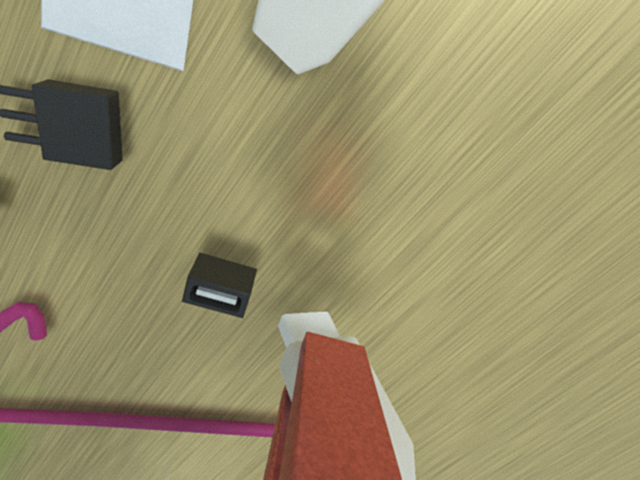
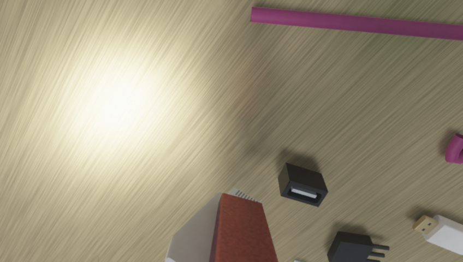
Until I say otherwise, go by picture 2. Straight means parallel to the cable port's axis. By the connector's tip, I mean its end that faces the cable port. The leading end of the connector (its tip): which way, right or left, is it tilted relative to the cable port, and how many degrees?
Right, 19.5°
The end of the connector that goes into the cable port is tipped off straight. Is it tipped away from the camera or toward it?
away
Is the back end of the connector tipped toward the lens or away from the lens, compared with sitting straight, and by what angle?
Toward the lens, 16.6°
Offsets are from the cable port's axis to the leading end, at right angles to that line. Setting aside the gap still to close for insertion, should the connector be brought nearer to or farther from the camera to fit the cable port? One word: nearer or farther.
farther
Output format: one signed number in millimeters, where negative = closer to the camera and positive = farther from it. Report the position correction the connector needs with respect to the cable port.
5.4
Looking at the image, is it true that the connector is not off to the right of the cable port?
Yes
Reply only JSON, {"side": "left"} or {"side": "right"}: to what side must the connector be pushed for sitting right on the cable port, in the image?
{"side": "right"}
